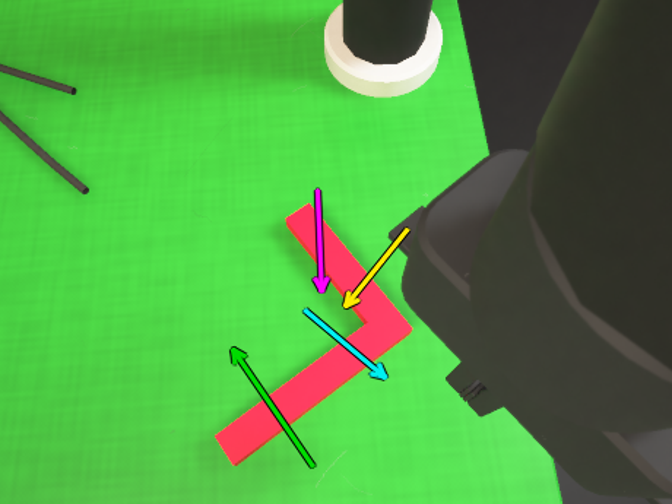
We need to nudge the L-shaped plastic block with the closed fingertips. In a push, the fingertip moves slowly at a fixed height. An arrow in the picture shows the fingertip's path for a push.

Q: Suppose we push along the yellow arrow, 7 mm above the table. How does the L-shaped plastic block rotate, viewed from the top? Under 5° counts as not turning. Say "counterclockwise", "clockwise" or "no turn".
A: no turn
